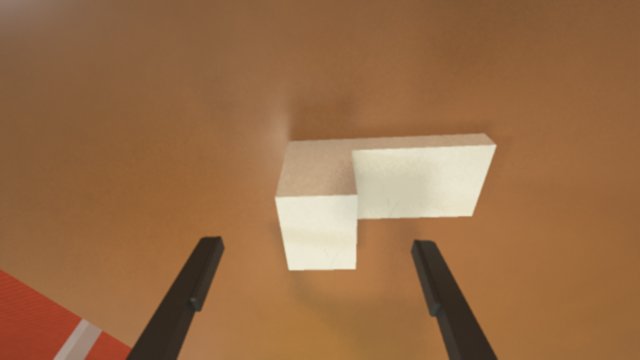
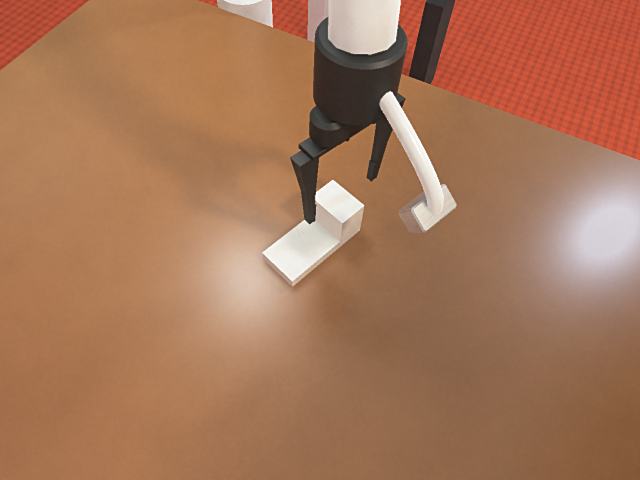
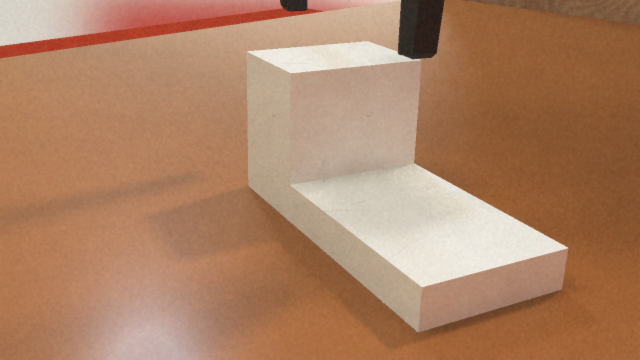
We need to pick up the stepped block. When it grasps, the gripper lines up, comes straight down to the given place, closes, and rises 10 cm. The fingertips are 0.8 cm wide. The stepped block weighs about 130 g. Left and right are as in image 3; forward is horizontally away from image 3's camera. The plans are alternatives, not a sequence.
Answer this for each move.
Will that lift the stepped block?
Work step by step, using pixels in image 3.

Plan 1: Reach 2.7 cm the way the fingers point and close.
Open fingertips: (297, 78) and (403, 138)
Their height above the table: 3.3 cm
Way in: clear.
The fingers overlap it by 1.8 cm from their tips.
Width at the pads: 3.5 cm
Once gripped, the pads press on it head-on.
Weight: about 130 g
Center of mass: (358, 160), 2.1 cm horizontally from the middle of where it's gripped
The pads can hold that.
Answer: Yes.

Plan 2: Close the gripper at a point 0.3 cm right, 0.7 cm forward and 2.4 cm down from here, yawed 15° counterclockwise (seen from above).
Open fingertips: (281, 70) and (437, 118)
Their height above the table: 3.6 cm
Way in: clear.
The fingers overlap it by 1.5 cm from their tips.
Width at the pads: 3.6 cm
Once gripped, the pads press on it about 10° from head-on.
Weight: about 130 g
Center of mass: (358, 160), 2.3 cm horizontally from the middle of where it's gripped
The pads can hold that.
Answer: Yes.
